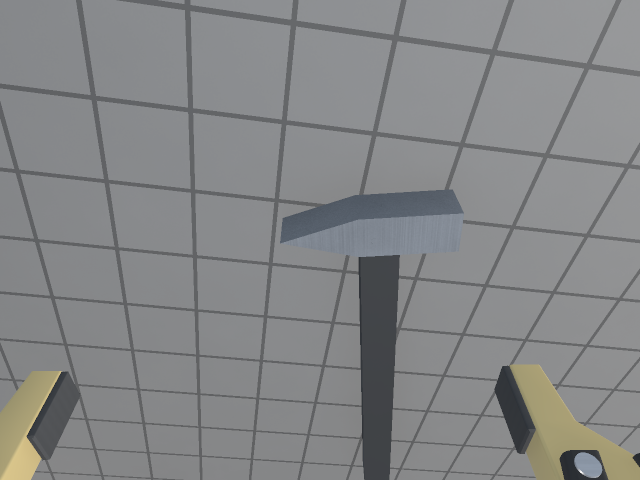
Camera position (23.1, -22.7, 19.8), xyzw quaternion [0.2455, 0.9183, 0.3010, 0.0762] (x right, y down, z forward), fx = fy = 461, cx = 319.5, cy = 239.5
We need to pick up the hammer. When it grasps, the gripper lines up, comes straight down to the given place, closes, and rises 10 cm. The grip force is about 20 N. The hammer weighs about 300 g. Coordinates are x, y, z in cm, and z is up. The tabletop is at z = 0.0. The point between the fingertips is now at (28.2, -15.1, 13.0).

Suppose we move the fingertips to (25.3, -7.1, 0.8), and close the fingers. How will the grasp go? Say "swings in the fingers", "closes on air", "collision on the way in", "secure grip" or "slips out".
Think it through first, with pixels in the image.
Open fingertips: (331, 251) and (523, 249)
Their height above the table: 0.8 cm
Way in: clear.
The fingers overlap it by 0.9 cm from their tips.
Width at the pads: 1.9 cm
Once gripped, the pads press on it head-on.
Weight: about 300 g
Center of mass: (383, 255), 0.2 cm horizontally from the middle of where it's gripped
The pads can hold that.
Answer: secure grip

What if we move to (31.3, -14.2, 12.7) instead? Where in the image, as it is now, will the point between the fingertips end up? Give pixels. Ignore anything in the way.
(211, 427)

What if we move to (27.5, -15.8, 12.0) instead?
(299, 320)
